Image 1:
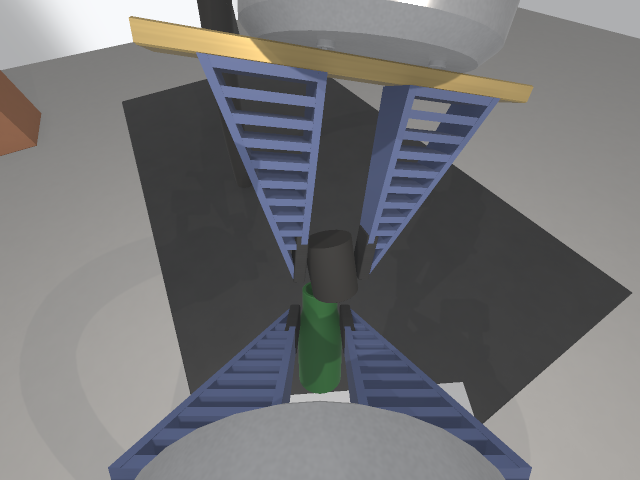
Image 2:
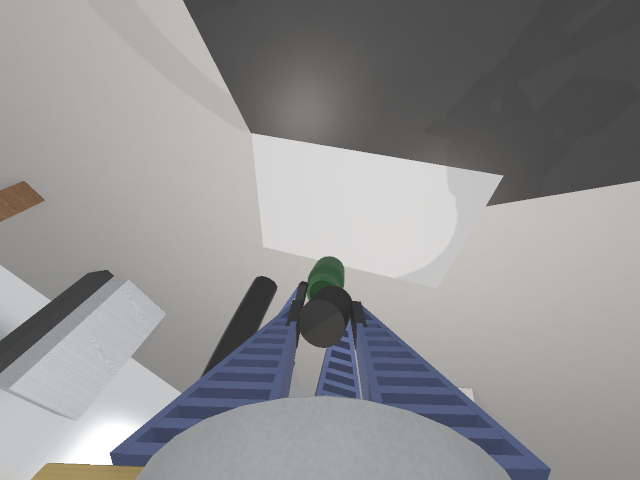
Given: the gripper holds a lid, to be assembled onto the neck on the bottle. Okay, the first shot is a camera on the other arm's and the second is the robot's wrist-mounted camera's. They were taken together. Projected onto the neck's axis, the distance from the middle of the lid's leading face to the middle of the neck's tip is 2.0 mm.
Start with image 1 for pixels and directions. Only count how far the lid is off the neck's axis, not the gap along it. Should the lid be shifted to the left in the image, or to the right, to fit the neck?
It should be shifted to the left.

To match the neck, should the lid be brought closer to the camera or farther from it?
Farther

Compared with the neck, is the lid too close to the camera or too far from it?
Too close

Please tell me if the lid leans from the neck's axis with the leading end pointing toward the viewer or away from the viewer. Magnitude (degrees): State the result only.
1 degree away

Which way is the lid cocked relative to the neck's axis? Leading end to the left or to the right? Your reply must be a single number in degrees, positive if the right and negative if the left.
9
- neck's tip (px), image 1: [319, 288]
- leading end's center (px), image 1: [335, 289]
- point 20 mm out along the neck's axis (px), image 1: [319, 254]
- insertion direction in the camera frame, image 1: [0.00, 0.94, 0.34]
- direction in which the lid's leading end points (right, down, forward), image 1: [0.16, 0.92, 0.35]
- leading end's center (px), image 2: [333, 305]
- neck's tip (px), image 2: [322, 293]
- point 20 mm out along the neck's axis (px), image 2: [318, 304]
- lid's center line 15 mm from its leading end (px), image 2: [327, 313]
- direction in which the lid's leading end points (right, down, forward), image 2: [0.26, -0.07, 0.96]
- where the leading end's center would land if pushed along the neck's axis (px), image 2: [333, 303]
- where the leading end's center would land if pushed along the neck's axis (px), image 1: [335, 293]

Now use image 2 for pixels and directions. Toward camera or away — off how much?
4.8 mm away from the camera.
